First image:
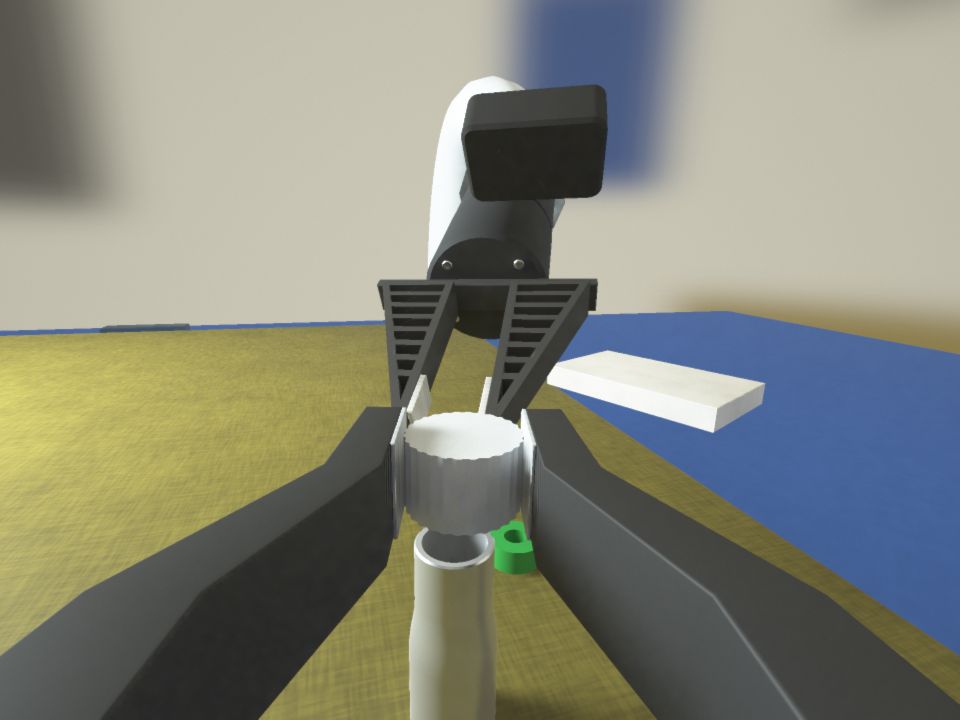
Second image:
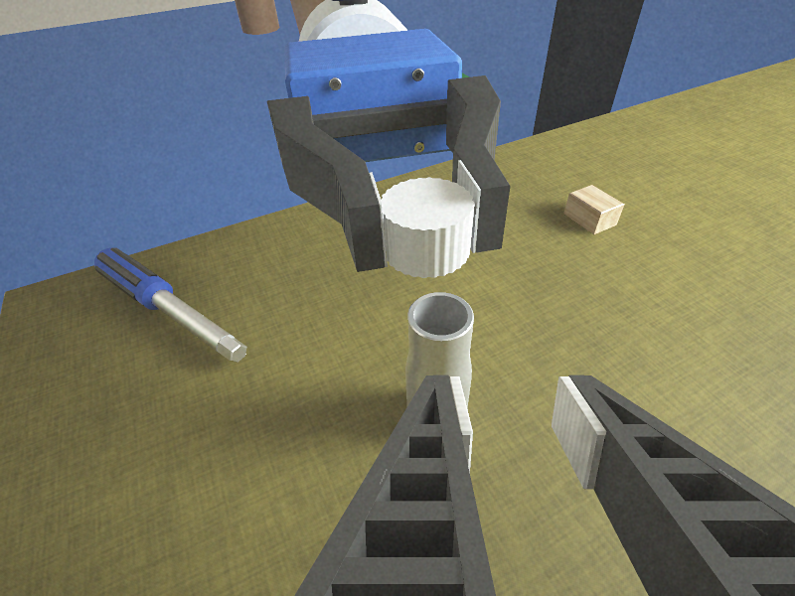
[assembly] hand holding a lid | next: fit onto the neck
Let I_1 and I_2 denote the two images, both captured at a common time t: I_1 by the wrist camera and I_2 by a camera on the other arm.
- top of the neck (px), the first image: (454, 541)
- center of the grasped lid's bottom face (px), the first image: (462, 501)
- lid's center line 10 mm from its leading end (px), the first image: (463, 461)
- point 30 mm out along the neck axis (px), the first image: (455, 434)
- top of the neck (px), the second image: (440, 314)
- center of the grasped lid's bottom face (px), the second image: (426, 249)
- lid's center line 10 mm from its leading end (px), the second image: (426, 222)
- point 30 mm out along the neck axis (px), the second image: (443, 239)
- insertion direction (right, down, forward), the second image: [0.04, 0.70, 0.71]
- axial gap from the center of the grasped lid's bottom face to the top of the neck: 18 mm
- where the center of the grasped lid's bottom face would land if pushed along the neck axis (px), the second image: (426, 291)
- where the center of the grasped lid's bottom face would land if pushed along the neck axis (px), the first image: (461, 570)

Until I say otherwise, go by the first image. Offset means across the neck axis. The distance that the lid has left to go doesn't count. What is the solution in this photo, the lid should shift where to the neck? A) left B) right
A

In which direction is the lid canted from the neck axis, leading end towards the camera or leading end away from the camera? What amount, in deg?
0.0°

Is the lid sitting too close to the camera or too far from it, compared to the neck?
Too close

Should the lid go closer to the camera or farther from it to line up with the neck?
Farther

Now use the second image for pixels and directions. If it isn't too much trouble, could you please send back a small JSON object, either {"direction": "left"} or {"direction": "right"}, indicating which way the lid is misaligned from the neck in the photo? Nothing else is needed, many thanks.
{"direction": "left"}

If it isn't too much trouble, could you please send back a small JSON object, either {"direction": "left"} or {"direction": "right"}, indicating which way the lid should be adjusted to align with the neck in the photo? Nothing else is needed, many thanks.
{"direction": "right"}
